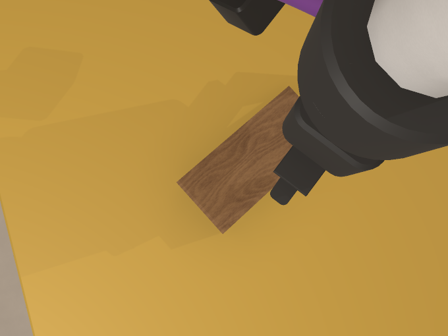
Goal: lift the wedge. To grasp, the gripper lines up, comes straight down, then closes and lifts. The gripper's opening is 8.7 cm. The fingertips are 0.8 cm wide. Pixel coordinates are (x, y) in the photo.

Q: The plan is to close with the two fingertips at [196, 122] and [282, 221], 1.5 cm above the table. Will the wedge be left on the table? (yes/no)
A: no
